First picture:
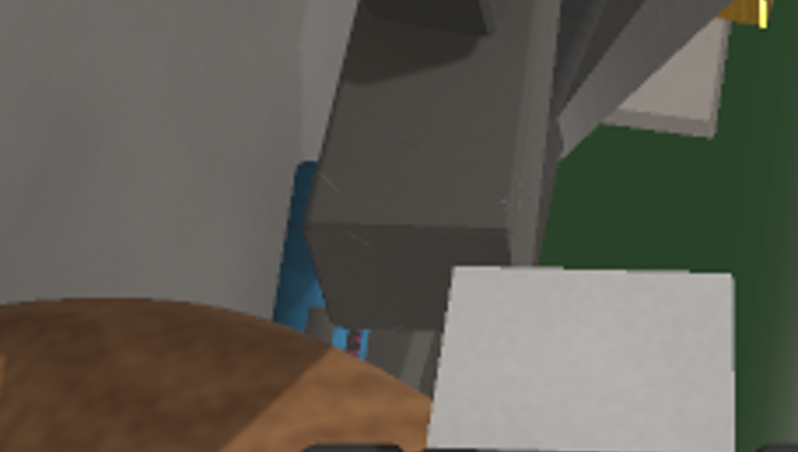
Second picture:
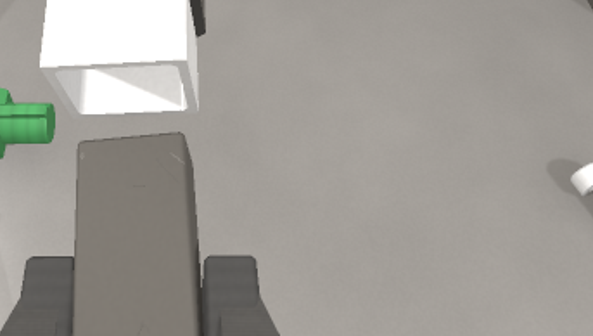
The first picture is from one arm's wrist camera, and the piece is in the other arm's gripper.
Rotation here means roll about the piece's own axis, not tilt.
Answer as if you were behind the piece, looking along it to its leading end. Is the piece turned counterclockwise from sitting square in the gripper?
Yes
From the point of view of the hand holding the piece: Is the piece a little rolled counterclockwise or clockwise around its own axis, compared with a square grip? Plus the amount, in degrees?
6° counterclockwise
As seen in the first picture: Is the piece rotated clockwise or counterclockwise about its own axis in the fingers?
Clockwise
